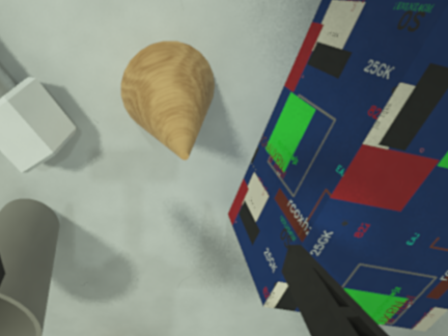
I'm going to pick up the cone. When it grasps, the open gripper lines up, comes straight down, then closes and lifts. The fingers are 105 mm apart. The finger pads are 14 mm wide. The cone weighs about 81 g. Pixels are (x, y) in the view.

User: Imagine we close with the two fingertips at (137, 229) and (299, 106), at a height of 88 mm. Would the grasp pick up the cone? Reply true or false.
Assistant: false
